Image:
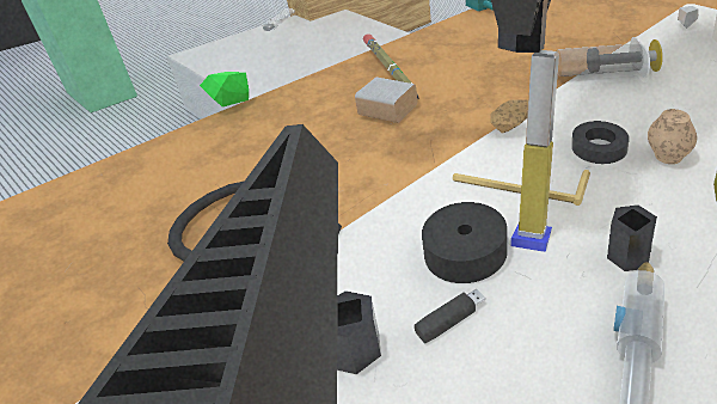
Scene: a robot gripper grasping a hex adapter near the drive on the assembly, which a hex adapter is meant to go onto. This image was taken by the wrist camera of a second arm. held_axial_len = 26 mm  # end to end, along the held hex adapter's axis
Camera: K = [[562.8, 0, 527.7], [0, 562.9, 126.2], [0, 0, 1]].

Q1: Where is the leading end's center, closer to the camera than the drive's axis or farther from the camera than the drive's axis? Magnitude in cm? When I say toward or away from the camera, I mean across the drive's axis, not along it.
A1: Unclear from this view: probably between 0.0 cm and 1.5 cm farther. A closer look or another angle would help.
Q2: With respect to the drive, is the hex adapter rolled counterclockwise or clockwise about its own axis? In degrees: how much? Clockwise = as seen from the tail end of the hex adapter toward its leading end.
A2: 0°
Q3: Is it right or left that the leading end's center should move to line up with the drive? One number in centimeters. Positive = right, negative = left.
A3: 1.3
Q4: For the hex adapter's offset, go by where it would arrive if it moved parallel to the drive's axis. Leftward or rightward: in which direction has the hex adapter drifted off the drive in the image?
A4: Leftward
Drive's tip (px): (545, 52)
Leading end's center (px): (521, 48)
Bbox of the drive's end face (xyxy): [533, 49, 557, 54]
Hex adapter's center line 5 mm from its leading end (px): (521, 38)
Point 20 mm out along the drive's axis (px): (548, 13)
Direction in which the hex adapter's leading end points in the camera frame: [-0.06, 0.95, 0.31]
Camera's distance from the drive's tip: 29.5 cm
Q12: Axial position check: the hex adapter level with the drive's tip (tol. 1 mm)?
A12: Yes
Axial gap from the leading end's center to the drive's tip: 0.0 cm
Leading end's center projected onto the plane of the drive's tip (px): (521, 48)
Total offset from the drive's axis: 1.4 cm
